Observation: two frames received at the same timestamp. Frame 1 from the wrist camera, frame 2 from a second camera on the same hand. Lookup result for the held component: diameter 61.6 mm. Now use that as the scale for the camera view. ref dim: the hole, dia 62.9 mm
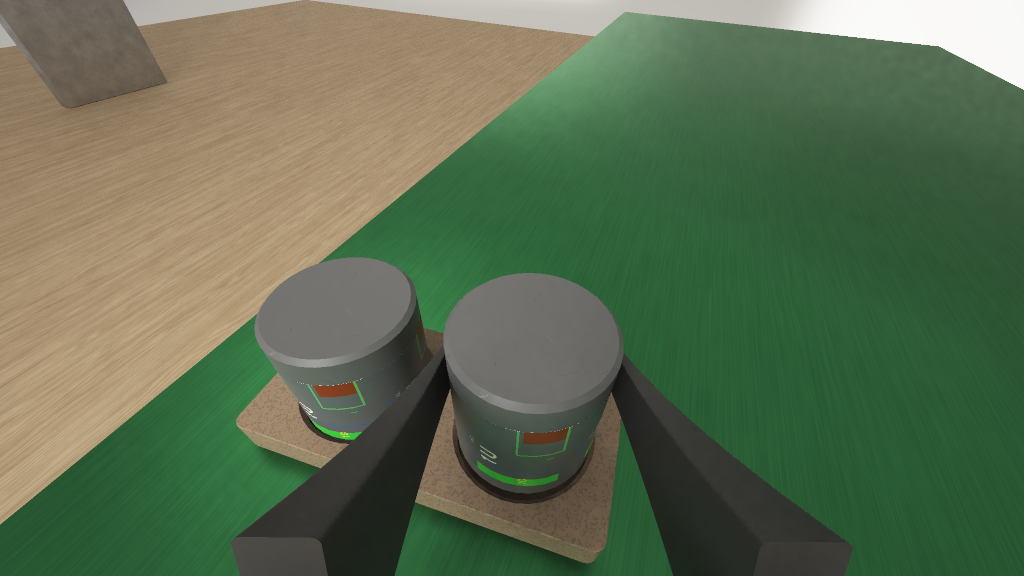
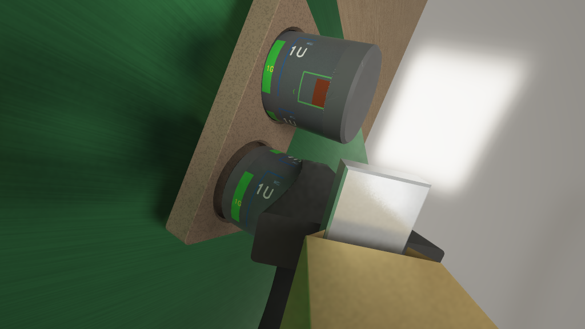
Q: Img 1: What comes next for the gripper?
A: It's lined up and straight, so slide it straight in.
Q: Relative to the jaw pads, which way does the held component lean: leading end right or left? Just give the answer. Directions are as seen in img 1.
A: Left
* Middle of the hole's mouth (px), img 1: [524, 426]
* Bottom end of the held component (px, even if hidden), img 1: [524, 424]
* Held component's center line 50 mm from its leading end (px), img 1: [531, 360]
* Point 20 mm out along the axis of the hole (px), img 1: [526, 404]
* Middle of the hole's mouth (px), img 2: [248, 182]
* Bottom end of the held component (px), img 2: [251, 183]
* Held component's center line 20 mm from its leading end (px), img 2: [273, 195]
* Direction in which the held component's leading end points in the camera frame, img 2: [-0.85, -0.37, 0.37]
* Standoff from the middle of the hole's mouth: 3 mm
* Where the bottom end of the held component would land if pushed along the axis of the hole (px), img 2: [248, 182]
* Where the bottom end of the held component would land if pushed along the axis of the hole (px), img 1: [524, 427]
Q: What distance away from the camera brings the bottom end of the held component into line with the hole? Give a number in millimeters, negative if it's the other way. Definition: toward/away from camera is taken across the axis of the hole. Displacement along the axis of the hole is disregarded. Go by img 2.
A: 0
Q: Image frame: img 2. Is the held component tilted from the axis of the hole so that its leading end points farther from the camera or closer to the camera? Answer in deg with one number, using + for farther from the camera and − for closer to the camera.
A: 0.0
